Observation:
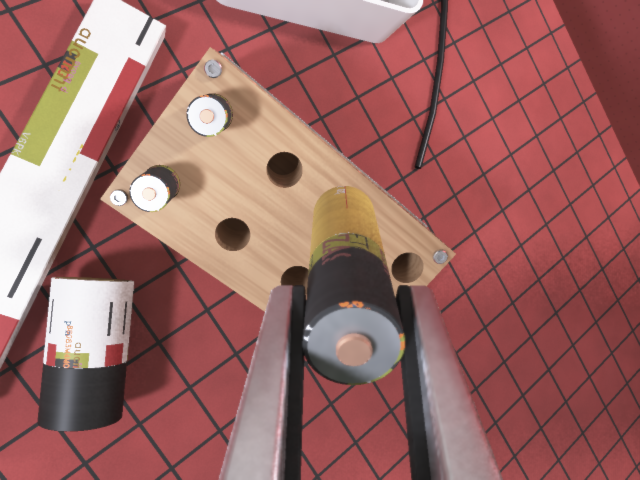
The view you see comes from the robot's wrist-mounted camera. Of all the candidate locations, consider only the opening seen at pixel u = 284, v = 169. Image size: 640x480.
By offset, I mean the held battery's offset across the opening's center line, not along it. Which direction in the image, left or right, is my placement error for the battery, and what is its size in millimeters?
Right, 11.8 mm
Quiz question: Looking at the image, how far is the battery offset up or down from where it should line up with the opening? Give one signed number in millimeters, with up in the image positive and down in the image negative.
+3.9 mm
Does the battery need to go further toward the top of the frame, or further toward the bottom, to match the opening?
Further toward the bottom
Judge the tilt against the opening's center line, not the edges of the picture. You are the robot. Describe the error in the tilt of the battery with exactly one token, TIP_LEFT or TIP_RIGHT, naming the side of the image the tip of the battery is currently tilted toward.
TIP_RIGHT
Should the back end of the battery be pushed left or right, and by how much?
Right, 6.5°
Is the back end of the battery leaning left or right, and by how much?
Left, 6.5°
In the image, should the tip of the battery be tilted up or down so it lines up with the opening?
down
